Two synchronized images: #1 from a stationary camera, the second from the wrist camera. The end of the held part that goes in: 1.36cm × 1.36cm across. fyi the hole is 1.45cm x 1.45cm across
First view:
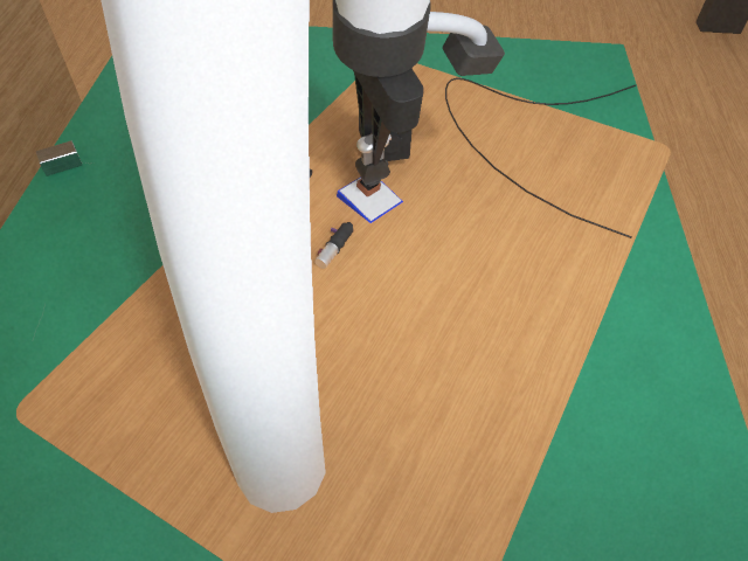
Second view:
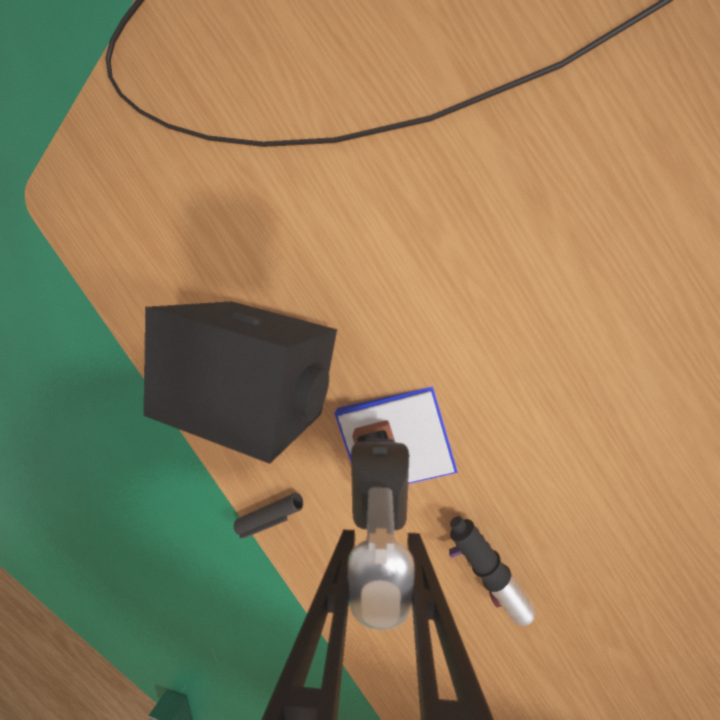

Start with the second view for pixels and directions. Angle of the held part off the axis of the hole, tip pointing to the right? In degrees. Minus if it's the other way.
-4
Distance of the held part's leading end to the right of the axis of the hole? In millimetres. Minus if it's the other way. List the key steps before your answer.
Tip at [379, 449], hole at [375, 447]
Gap along the axis ≈ 5.8 mm
Pushed straight in, it lands at [380, 444]
Its miss has a component of 4.4 px to the right
Scale that way ≈ 2.06 px/mm
Offset = 4.4 / 2.06 = 2.1 mm
=> 2.1
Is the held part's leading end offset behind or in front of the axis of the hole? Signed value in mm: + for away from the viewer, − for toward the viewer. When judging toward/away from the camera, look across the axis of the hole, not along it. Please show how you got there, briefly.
The second view: tip at [379, 449], hole at [375, 447]
The first view: tip at [372, 180], hole at [369, 183]
Let g be the gap along the axis, d the offset away from the second view's camera, and s the offset to the right in the second view
s ≈ 2.1 mm
In the second view it looks 0.7 mm out along the axis: 0.43 g + 0.9 d - 0.01 s = 0.7
In the first view it looks 3.0 mm out along the axis: 0.65 g - 0.35 d - 0.67 s = 3.0
Solving: g = 5.7 mm, d = -1.9 mm
=> -1.9
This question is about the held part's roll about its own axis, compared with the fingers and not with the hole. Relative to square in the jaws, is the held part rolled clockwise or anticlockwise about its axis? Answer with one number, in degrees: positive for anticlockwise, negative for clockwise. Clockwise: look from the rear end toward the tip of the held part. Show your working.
Across its tip, its midline runs from [367, 449] to [391, 449]
Square in the fingers, that would run from [367, 449] to [391, 449]
So it's rolled about 0°
=> 0
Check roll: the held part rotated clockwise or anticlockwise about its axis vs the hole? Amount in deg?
clockwise, 18°
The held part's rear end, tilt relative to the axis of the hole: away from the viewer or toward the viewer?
away
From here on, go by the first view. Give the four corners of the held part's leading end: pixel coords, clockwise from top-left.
[364, 178], [375, 174], [379, 183], [369, 187]
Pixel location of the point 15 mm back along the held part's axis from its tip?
[372, 172]
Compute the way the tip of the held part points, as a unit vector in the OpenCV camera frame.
[-0.01, 0.42, 0.91]
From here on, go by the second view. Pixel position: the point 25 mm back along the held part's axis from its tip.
[379, 486]
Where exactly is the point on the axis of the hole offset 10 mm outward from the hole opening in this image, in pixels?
[373, 456]
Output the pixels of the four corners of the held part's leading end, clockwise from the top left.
[366, 438], [392, 438], [391, 460], [367, 459]
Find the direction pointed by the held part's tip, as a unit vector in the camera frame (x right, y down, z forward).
[0.05, -0.32, 0.94]
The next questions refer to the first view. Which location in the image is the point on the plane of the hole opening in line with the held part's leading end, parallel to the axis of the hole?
[371, 184]
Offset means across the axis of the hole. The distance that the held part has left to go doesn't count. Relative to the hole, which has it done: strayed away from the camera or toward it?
toward
